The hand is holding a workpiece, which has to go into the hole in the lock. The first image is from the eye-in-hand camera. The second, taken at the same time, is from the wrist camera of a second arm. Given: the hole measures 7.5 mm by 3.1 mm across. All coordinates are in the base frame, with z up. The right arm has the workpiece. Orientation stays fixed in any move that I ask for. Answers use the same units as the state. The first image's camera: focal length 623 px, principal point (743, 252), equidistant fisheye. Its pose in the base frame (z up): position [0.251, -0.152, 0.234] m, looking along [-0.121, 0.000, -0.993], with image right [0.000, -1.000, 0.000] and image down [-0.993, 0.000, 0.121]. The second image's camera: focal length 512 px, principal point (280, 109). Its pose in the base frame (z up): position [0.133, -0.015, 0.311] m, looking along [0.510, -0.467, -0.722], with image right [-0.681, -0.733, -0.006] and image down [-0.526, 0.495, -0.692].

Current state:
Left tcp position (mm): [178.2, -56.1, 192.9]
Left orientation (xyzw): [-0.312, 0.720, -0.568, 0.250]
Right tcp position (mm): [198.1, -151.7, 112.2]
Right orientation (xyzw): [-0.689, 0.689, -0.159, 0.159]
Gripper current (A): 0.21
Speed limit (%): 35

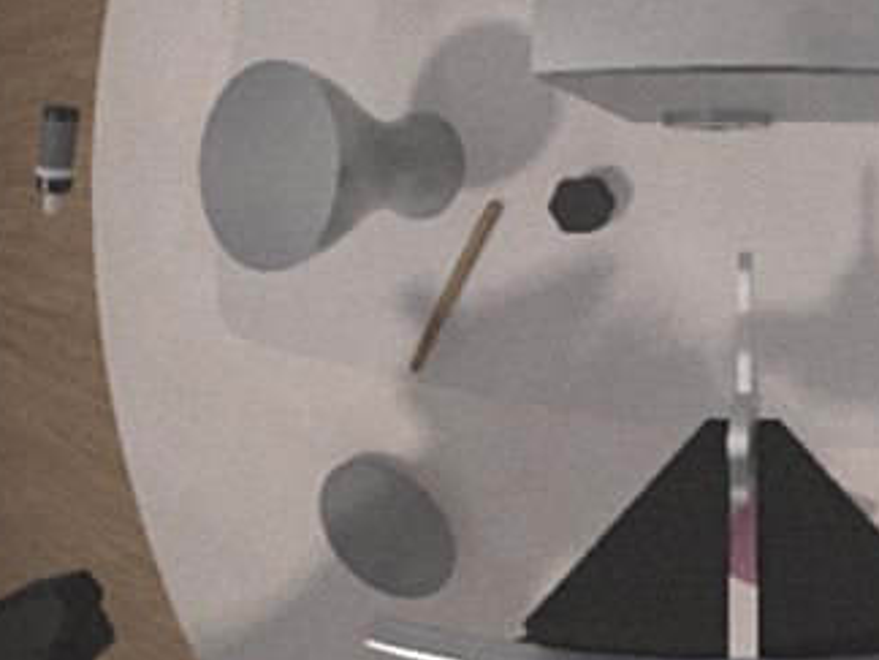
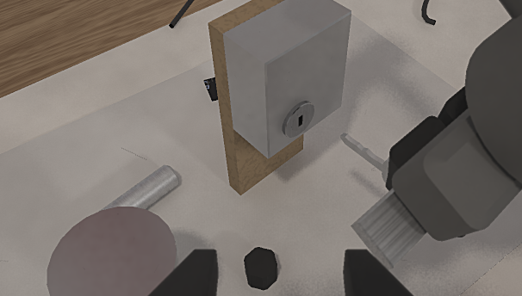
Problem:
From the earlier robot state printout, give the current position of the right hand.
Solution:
[198.1, -151.7, 112.2]
